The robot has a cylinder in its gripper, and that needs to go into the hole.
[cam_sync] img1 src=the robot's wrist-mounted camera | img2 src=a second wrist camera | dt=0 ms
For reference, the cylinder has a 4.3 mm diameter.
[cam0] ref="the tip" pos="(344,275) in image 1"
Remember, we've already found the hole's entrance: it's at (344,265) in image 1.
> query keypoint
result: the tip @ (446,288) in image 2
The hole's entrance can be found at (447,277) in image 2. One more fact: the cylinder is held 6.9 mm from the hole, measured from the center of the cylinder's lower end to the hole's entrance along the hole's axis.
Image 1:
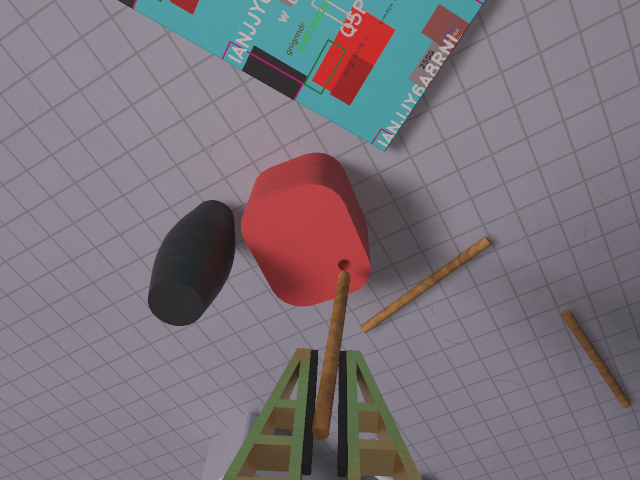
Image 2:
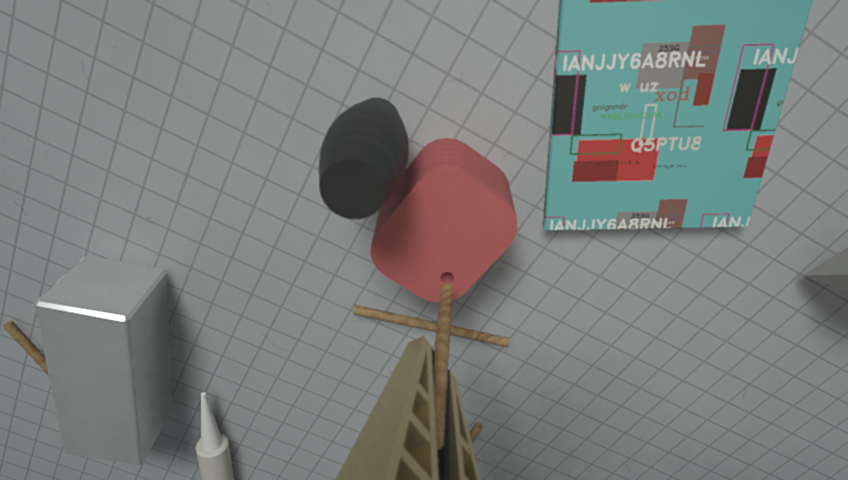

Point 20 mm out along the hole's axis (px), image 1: (344,297)
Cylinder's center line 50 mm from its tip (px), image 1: (328,375)
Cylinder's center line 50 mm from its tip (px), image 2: (438,385)
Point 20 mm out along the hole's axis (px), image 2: (446,312)
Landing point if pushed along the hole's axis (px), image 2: (447,277)
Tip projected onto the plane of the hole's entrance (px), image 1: (344,265)
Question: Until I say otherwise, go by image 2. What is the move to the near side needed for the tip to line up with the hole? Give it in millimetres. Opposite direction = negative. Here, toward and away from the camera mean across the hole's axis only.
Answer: 0.0
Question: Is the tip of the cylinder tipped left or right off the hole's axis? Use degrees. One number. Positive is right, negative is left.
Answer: 2
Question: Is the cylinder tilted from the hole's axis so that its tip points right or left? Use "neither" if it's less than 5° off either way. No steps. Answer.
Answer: neither
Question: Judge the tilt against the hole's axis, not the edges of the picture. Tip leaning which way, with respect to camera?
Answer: Away from the camera.
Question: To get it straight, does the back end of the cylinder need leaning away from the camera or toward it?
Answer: Away from the camera
